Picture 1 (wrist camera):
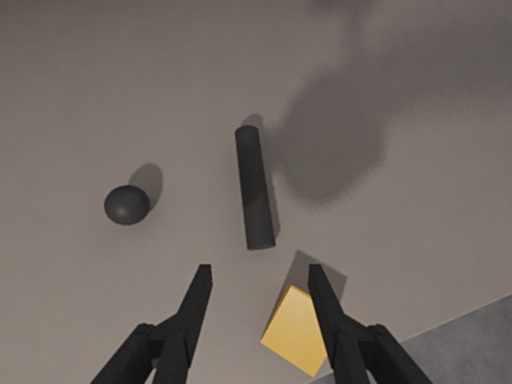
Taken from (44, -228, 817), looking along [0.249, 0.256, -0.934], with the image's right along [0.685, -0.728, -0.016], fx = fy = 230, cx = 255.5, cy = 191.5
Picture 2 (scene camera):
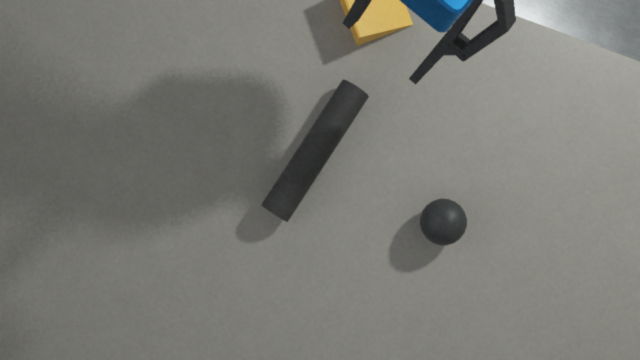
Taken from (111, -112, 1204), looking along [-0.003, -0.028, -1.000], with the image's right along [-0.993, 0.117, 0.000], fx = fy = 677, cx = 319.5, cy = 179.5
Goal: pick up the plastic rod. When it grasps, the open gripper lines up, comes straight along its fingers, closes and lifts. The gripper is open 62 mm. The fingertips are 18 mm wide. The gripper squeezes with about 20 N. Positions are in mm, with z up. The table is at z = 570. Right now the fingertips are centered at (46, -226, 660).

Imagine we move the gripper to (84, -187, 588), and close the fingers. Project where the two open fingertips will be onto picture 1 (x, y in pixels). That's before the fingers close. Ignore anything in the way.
(227, 220) and (287, 220)

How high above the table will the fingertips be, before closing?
18 mm

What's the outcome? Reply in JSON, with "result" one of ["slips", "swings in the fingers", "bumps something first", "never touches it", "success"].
{"result": "success"}
